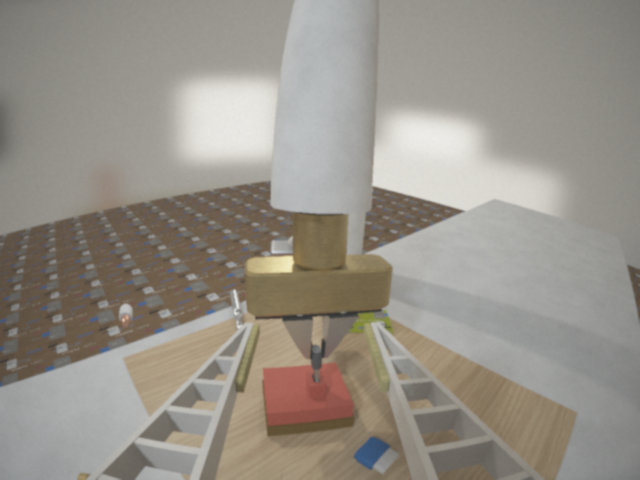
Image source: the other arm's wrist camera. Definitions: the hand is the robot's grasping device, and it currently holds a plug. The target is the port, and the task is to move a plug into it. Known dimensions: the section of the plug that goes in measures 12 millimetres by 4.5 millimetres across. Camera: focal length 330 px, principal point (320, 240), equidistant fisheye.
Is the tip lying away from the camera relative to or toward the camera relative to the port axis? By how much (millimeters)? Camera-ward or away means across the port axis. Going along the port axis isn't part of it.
0 mm
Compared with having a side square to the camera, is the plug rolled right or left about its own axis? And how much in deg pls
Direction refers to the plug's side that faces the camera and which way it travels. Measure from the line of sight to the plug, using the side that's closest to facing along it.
Hard to tell from this view: somewhere between 13° left and 17° right. I'd look again from closer, or from another side.
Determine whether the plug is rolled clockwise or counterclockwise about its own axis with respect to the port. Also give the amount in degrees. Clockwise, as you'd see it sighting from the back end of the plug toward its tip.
Can't tell exactly from this view: somewhere between 27° clockwise and 3° counterclockwise. A closer look or another angle would help.
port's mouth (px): (315, 378)
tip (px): (315, 375)
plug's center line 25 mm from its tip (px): (316, 353)
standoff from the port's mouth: 3 mm
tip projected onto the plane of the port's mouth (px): (315, 377)
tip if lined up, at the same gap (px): (315, 375)
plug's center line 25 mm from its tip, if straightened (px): (316, 353)
